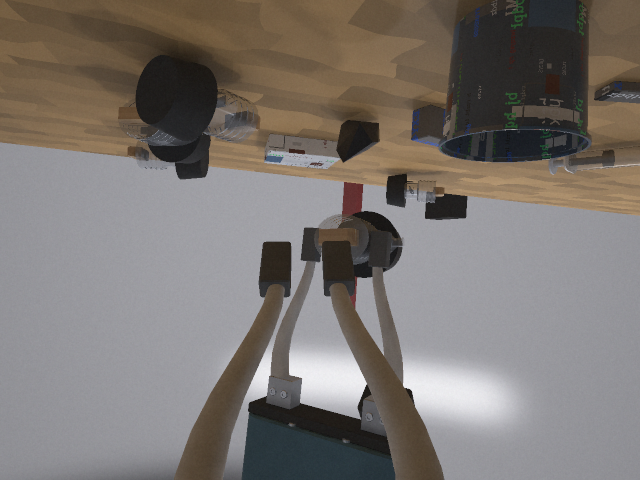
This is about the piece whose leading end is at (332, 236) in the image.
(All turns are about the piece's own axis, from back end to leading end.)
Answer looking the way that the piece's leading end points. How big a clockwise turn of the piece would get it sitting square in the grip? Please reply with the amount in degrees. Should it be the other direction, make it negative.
-4
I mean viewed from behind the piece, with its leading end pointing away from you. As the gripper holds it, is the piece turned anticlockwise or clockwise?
Clockwise
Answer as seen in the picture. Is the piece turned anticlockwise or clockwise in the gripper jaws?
Anticlockwise
